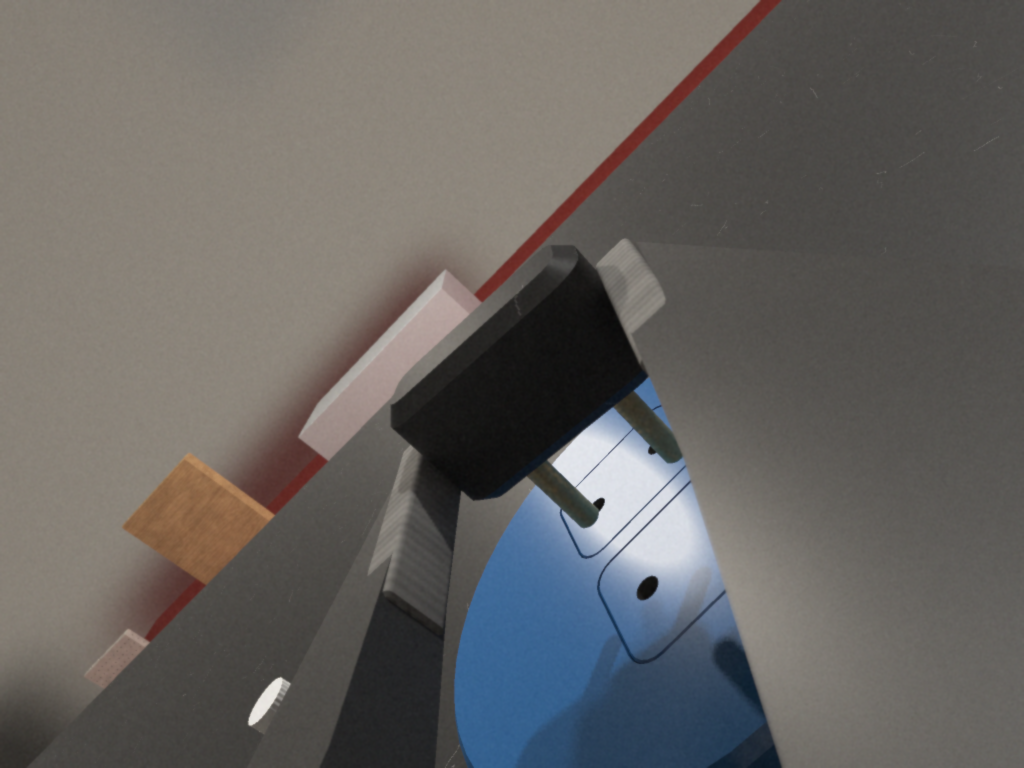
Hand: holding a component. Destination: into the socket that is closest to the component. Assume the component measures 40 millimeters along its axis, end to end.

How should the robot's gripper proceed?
Tilt the component's back end 2.4° down in the image, pivoting on its tip. Twist it 12.0° counterclockwise, as seen from its back end. Move the component 2 mm down in the image and 2 mm closer to the camera. Then push it straight in.
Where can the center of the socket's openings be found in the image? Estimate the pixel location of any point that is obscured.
[685, 550]
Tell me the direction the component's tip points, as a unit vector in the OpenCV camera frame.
[0.68, 0.67, 0.28]
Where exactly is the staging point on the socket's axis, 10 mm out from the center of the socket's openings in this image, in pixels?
[648, 516]
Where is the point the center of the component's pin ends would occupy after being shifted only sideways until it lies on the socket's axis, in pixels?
[631, 501]
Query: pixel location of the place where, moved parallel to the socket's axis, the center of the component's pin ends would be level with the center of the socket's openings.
[686, 536]
